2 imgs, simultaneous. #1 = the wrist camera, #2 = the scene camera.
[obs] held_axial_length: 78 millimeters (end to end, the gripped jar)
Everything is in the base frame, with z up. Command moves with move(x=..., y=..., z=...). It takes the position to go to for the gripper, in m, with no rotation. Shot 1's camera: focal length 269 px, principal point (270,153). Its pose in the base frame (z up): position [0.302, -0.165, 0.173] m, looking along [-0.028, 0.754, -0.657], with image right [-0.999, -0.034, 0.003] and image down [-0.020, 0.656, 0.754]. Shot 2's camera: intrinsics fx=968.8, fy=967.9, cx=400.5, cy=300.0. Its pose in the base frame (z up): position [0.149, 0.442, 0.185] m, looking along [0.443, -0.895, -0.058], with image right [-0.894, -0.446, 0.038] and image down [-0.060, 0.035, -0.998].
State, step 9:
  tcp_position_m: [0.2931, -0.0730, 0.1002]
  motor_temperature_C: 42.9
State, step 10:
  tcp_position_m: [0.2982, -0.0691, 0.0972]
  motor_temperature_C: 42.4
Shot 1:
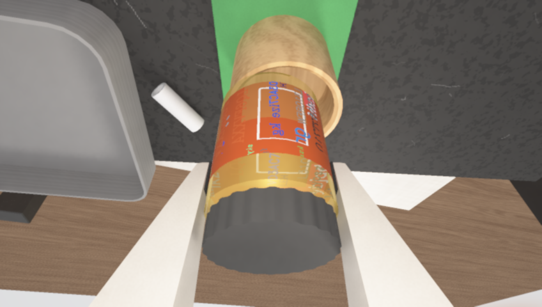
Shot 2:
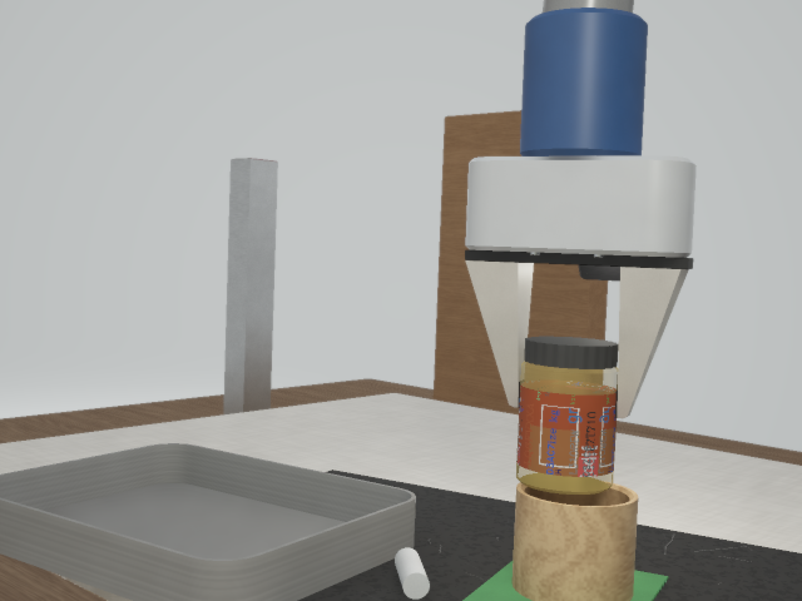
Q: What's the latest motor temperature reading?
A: 42.4 C
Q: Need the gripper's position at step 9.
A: [0.2931, -0.0730, 0.1002]
